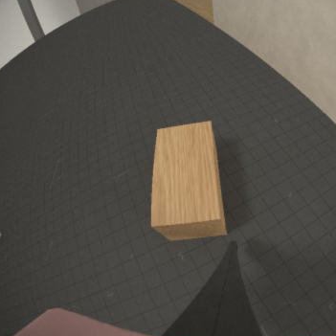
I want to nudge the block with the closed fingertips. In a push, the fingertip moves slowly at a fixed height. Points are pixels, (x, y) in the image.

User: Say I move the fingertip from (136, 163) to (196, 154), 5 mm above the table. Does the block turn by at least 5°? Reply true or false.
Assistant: true

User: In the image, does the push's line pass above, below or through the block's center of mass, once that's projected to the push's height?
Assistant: Above it

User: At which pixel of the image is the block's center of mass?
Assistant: (189, 180)
